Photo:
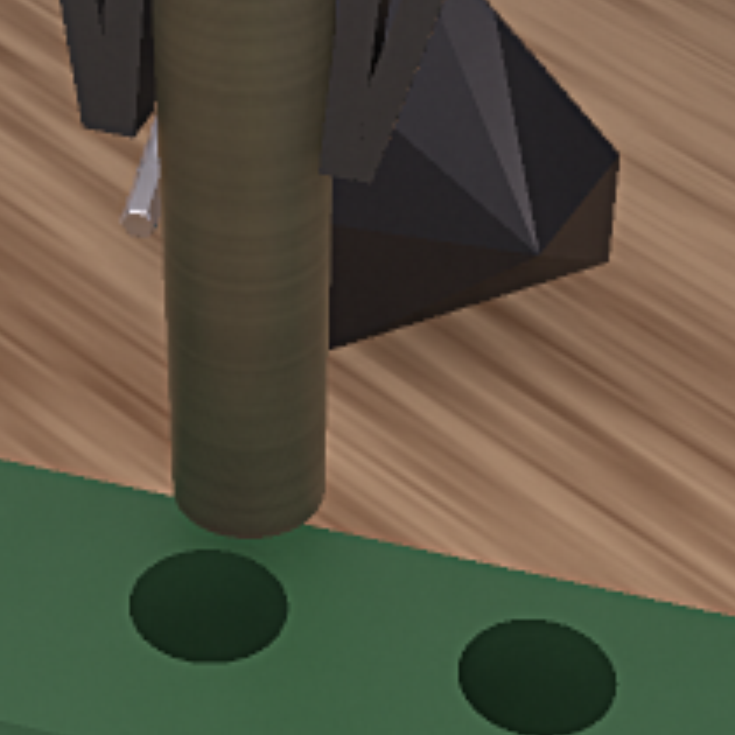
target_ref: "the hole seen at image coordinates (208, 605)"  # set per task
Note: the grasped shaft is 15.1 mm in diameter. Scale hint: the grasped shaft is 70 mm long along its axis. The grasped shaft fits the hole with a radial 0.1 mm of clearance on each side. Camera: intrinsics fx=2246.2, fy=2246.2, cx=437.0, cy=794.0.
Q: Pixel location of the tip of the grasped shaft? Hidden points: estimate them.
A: x=249, y=487
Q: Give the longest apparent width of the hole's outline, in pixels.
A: 159
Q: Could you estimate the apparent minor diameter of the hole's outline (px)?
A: 114
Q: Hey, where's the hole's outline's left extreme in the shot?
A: x=129, y=603
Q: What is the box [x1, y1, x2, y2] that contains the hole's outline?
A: [129, 549, 287, 663]
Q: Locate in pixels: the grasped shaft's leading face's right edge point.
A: x=324, y=488
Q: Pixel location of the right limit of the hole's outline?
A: x=288, y=607
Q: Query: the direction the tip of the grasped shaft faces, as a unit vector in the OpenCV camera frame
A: [-0.06, 0.65, 0.76]
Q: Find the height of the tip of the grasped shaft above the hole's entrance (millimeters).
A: 3
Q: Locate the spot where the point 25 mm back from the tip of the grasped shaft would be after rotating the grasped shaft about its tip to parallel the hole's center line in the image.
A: x=255, y=284
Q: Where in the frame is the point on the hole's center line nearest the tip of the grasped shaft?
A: x=209, y=586
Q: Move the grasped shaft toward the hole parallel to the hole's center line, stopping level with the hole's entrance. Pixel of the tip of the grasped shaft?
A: x=248, y=506
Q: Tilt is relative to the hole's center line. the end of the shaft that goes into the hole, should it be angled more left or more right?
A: left
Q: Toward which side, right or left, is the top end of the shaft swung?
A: left
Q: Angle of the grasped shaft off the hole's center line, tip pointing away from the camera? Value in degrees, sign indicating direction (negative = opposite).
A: -1
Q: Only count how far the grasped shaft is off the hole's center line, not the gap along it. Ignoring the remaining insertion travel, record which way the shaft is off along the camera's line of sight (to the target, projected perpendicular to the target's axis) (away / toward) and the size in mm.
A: Away, 14 mm
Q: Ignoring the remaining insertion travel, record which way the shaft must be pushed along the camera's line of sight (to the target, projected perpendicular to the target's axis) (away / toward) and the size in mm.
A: Toward, 14 mm
